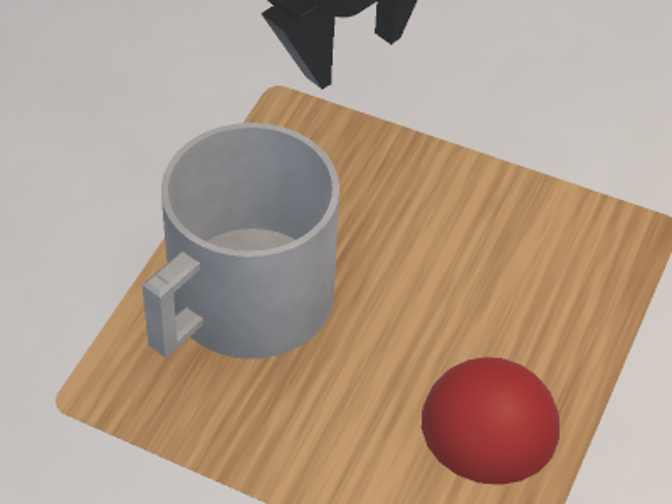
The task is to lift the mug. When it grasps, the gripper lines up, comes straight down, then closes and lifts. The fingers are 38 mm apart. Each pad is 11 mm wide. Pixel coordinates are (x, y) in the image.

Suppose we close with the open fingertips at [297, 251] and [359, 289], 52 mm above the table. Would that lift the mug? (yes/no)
yes
